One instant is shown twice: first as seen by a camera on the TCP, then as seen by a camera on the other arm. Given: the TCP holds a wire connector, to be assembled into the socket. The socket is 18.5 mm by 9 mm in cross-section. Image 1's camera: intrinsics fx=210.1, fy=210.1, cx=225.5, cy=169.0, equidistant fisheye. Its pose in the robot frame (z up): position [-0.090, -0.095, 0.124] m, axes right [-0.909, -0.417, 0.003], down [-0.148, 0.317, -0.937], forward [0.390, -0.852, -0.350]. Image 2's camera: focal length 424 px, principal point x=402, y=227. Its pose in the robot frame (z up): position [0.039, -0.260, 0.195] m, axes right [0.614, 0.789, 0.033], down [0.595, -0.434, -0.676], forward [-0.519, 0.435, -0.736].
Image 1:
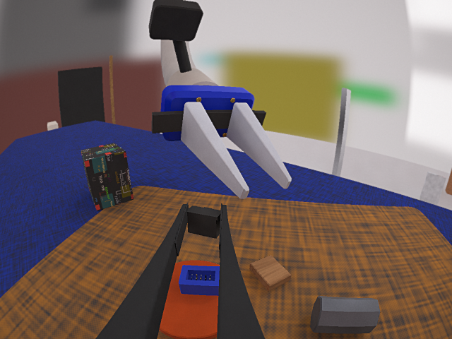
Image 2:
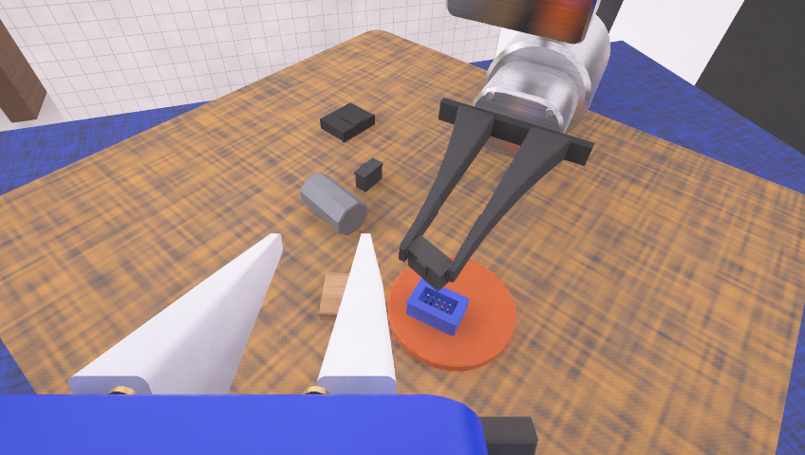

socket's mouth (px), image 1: x=200, y=275
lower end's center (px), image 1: x=204, y=232
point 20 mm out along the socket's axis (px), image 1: x=198, y=253
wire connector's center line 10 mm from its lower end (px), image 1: x=204, y=217
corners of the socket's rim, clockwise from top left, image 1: x=187, y=269, x=215, y=270, x=214, y=280, x=185, y=279
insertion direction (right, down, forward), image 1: [0.00, 0.94, 0.35]
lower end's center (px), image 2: x=429, y=272
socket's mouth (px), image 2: x=438, y=300
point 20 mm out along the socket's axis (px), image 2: x=442, y=276
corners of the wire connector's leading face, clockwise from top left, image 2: x=408, y=266, x=421, y=254, x=451, y=279, x=437, y=292
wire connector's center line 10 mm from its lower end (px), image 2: x=430, y=260
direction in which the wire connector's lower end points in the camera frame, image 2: [0.03, 0.60, 0.80]
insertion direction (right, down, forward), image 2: [-0.03, 0.68, 0.74]
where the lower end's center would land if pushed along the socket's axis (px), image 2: x=424, y=309
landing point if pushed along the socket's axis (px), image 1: x=207, y=266
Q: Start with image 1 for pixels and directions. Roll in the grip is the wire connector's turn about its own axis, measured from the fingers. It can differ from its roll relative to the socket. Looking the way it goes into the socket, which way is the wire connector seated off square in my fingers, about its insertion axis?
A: Clockwise
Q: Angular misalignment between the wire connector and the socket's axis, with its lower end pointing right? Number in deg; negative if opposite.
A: -1
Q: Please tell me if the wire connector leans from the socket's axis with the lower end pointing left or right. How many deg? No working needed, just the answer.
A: left, 1 degree
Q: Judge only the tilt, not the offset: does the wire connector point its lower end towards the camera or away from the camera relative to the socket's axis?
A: towards
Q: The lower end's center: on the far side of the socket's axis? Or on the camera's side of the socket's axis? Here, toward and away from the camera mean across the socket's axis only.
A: far side
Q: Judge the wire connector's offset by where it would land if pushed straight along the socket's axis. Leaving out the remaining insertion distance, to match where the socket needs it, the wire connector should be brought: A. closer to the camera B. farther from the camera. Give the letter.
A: A
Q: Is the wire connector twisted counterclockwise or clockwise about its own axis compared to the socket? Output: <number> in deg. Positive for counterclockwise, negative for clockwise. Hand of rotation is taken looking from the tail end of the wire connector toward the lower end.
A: -19
